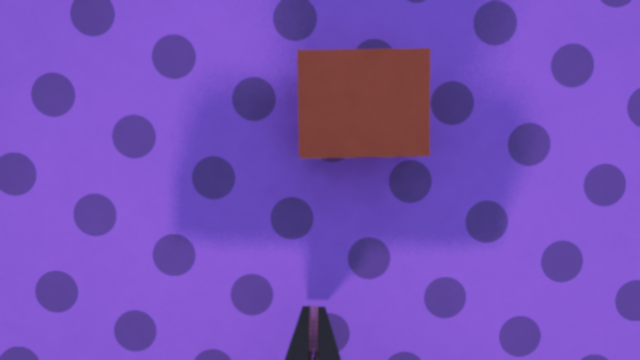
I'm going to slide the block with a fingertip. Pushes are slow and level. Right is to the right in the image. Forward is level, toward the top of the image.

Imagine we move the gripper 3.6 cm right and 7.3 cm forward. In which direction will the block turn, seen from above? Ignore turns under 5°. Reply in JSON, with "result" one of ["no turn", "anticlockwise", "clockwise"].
{"result": "anticlockwise"}

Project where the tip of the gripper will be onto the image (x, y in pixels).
(406, 133)

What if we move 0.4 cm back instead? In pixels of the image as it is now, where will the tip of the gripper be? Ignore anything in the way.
(313, 326)
